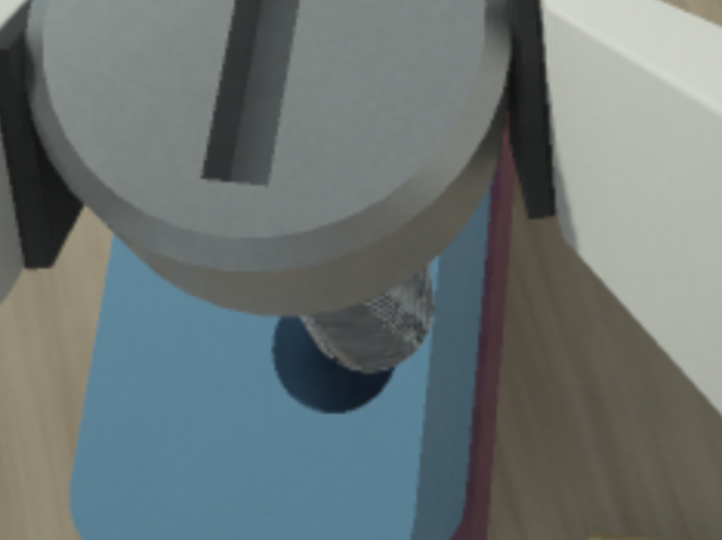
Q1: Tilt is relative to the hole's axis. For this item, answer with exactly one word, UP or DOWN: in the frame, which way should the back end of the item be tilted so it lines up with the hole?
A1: DOWN
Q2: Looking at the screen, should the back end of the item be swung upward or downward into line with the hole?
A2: downward
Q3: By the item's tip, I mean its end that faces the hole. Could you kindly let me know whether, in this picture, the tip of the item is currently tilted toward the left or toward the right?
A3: The tip is tilted toward the left.
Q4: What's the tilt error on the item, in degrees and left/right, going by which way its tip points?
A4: 6° left
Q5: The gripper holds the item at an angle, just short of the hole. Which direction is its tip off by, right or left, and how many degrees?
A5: Left, 6 degrees
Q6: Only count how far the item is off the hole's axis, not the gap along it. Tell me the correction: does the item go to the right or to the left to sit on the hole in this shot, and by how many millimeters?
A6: To the left, 8.5 millimeters
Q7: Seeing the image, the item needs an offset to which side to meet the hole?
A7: The left
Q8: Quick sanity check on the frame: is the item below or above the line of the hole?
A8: Above
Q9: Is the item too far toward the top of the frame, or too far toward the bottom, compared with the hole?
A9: Too far toward the top
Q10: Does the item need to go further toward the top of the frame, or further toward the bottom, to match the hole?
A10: Further toward the bottom
